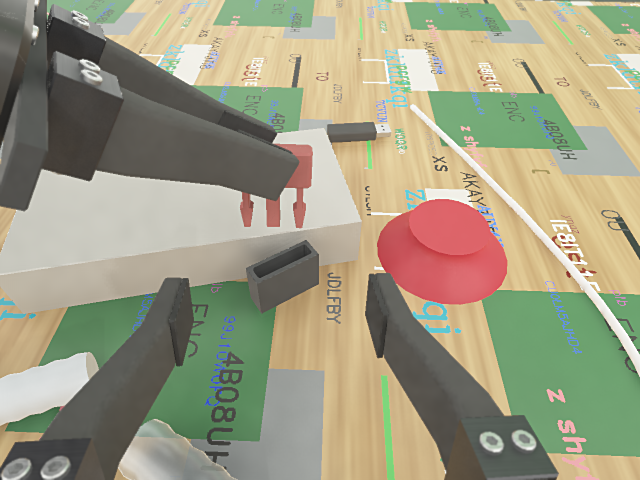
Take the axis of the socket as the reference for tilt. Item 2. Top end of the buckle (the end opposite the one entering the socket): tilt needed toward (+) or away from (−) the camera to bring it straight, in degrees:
8°
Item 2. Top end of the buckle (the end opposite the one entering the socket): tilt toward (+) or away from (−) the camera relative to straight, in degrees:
-8°
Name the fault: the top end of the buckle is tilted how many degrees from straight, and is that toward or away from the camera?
8 degrees away from the camera
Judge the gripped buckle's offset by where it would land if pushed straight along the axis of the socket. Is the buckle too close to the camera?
No.
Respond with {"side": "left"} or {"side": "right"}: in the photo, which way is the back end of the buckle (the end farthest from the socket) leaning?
{"side": "right"}
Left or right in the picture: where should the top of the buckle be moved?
Left
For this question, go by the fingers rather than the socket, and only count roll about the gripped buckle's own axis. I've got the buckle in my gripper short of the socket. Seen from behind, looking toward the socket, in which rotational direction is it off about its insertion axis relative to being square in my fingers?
Clockwise
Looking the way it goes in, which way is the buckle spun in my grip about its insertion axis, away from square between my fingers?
Clockwise
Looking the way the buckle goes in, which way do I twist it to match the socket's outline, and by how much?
Counterclockwise, 32°
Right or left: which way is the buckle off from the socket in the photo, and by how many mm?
Left, 2.8 mm
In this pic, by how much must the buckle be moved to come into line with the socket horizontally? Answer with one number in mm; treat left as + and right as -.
-2.8 mm
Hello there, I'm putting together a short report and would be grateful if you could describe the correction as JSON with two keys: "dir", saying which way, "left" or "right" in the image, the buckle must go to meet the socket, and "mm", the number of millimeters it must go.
{"dir": "right", "mm": 2.8}
